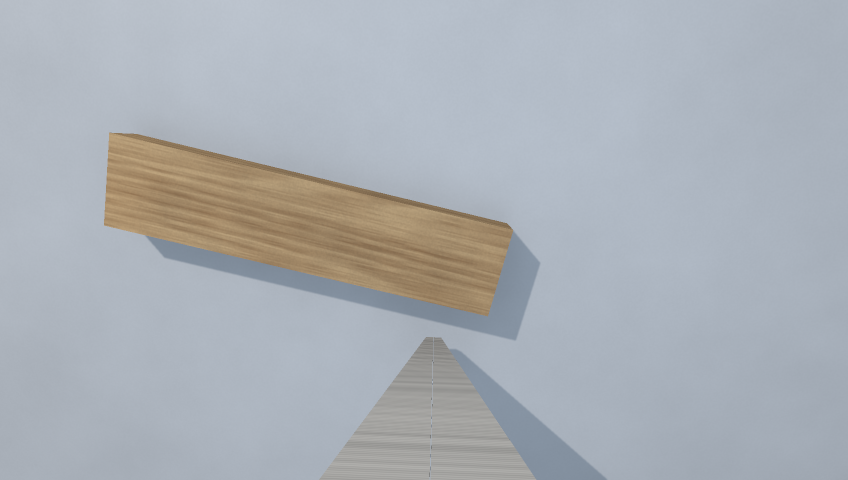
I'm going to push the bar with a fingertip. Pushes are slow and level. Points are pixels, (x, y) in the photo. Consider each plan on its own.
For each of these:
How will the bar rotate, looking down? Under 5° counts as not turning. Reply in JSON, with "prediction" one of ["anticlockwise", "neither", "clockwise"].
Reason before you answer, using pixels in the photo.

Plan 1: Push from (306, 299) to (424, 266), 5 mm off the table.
Center of mass: (310, 224)
Looking along the push, its line passes 28 mm right of the center of mass.
Pushing on the right turns it counterclockwise.
Answer: {"prediction": "anticlockwise"}

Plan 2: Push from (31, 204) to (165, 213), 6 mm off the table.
Center of mass: (310, 224)
The line of the push goes through the center of mass.
That leaves almost no lever to turn it.
Answer: {"prediction": "neither"}

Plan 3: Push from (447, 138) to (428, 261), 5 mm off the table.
Center of mass: (310, 224)
Looking along the push, its line passes 46 mm left of the center of mass.
Pushing on the left turns it clockwise.
Answer: {"prediction": "clockwise"}

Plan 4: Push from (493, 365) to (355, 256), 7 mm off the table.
Center of mass: (310, 224)
Looking along the push, its line passes 1 mm right of the center of mass.
The fingertip meets that side 64° from head-on, so it slides along it, and the force ends up right of the center of mass.
That turns it counterclockwise.
Answer: {"prediction": "anticlockwise"}

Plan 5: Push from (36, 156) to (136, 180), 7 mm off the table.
Center of mass: (310, 224)
Looking along the push, its line passes 1 mm left of the center of mass.
That leaves almost no lever to turn it.
Answer: {"prediction": "neither"}

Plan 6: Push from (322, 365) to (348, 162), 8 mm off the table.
Center of mass: (310, 224)
Looking along the push, its line passes 11 mm right of the center of mass.
Pushing on the right turns it counterclockwise.
Answer: {"prediction": "anticlockwise"}
